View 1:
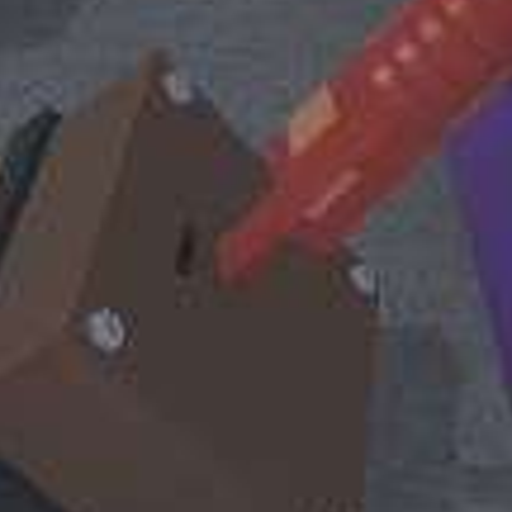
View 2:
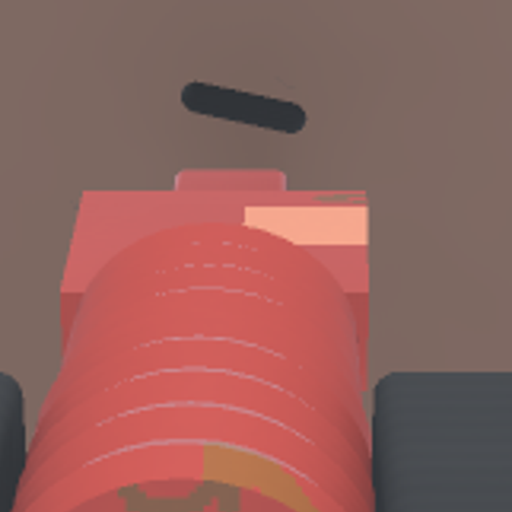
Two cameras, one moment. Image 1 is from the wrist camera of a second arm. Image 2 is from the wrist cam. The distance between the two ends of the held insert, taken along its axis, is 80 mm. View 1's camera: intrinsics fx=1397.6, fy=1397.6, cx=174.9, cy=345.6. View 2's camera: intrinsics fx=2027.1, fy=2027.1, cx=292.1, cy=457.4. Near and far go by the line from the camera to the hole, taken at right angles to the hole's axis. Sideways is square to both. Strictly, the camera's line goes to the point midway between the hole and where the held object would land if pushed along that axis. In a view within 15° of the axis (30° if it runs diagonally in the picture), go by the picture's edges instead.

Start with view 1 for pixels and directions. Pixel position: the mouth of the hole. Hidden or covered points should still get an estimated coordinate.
[186, 251]

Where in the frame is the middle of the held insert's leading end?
[223, 264]

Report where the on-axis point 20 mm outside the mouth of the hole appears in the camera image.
[288, 187]

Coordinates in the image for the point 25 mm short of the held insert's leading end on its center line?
[336, 155]

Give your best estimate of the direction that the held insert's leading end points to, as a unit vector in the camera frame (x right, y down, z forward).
[-0.63, 0.59, 0.51]

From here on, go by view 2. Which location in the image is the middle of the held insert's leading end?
[231, 178]

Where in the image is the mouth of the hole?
[243, 107]

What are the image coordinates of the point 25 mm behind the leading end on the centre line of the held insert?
[221, 274]

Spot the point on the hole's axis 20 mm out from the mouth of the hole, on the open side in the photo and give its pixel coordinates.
[199, 206]

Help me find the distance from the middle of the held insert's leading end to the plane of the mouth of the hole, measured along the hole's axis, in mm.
3

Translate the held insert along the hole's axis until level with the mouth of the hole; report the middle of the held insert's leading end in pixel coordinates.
[236, 165]

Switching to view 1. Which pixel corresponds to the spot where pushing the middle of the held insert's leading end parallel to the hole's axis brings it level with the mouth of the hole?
[209, 272]

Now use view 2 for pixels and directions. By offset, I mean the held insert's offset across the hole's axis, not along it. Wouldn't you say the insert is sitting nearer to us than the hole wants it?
No

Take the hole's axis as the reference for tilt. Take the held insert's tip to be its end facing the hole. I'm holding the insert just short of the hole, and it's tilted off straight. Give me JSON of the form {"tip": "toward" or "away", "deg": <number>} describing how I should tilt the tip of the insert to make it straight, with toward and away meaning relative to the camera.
{"tip": "toward", "deg": 10.3}

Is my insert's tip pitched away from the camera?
Yes.

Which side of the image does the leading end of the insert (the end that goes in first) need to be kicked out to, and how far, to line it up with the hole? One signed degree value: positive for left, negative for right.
-4.7°

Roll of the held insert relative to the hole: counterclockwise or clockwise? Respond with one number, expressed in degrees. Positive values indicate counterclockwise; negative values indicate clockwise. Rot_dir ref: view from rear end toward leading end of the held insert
10.4

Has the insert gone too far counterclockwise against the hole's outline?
Yes

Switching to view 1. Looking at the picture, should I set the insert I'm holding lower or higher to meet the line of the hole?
higher

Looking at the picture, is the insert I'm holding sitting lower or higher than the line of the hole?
lower
